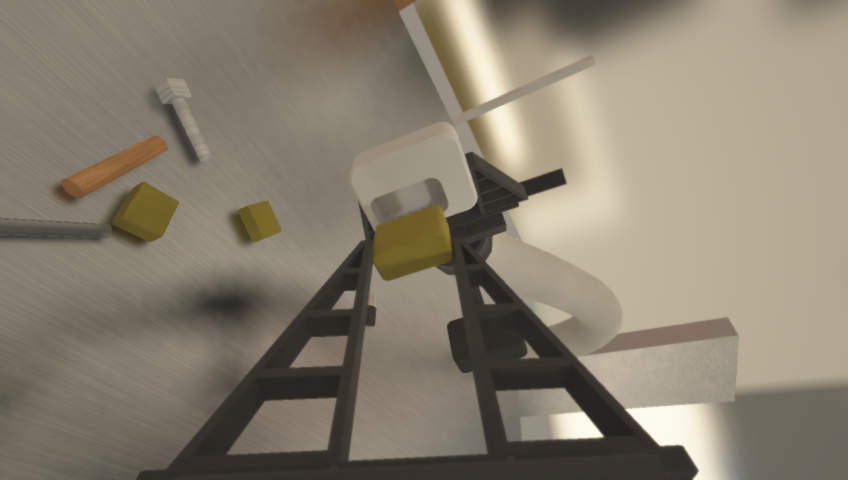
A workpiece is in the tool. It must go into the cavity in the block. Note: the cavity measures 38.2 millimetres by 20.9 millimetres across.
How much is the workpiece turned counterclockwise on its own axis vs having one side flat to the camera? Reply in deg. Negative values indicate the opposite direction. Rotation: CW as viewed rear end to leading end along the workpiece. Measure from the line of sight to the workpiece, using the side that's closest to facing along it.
21
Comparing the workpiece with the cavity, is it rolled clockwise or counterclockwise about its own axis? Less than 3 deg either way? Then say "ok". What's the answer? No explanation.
ok
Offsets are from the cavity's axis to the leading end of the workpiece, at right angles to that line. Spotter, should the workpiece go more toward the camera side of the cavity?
Yes
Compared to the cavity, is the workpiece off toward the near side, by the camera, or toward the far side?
Toward the far side, 2.2 mm.
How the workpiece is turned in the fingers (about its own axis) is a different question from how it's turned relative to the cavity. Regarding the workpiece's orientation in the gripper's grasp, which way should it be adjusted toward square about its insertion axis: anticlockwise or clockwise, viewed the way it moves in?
Clockwise
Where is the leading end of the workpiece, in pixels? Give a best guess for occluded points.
[412, 227]
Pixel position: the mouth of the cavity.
[409, 205]
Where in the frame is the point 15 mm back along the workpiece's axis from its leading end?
[412, 245]
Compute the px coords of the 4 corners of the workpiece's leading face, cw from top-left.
[376, 226], [438, 204], [447, 228], [388, 248]
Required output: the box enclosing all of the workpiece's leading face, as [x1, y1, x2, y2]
[376, 204, 447, 248]
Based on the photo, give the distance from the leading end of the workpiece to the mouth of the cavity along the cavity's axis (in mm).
18.3 mm
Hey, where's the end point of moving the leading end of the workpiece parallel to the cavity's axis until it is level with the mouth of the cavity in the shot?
[411, 209]
